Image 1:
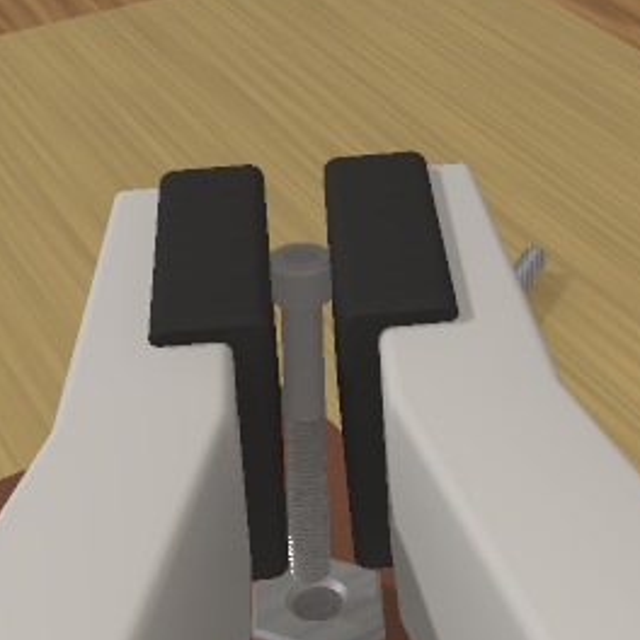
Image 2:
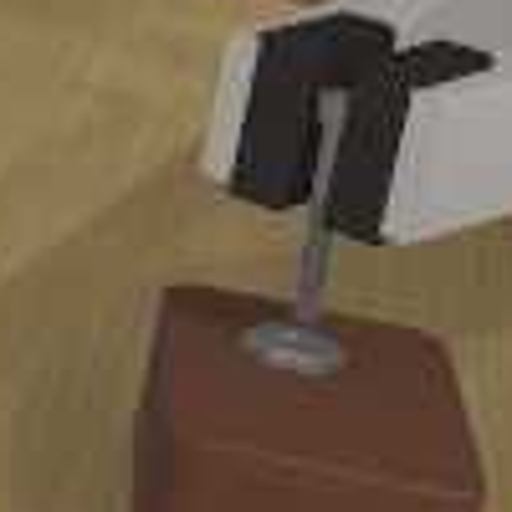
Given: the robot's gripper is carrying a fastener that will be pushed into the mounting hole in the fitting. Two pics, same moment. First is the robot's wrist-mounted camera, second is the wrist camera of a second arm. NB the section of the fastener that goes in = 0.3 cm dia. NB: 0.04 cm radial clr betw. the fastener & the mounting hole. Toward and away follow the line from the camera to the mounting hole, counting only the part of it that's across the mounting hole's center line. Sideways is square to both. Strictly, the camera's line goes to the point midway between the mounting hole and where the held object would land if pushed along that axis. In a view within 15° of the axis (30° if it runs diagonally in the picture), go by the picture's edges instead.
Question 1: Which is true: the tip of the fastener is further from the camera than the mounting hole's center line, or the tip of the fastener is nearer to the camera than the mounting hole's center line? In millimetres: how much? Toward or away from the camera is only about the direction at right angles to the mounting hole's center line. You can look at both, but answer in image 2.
0.5 mm further
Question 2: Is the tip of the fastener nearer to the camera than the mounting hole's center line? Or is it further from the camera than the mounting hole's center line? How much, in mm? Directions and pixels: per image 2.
0.5 mm further
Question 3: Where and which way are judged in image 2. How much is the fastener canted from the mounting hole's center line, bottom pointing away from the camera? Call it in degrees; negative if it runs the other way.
1
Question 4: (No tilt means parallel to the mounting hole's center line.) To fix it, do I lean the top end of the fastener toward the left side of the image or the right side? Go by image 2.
Right side
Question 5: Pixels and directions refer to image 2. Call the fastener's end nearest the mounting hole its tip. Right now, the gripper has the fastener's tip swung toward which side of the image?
Right
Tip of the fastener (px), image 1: [310, 572]
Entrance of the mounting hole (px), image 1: [317, 599]
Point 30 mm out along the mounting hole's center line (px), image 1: [290, 240]
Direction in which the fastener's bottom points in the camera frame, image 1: [0.01, 0.95, 0.30]
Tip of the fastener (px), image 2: [305, 314]
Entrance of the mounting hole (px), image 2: [294, 340]
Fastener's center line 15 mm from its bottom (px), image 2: [327, 187]
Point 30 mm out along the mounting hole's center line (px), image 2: [352, 84]
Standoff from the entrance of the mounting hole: 3.1 mm
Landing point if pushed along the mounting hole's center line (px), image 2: [299, 340]
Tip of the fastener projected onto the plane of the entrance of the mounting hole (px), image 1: [313, 606]
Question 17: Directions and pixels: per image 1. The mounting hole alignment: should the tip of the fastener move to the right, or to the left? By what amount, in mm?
0.3 mm right
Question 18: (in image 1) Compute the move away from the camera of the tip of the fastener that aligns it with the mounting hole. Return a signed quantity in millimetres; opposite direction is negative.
0.7
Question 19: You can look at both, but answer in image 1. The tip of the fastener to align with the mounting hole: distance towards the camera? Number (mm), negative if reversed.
-0.7
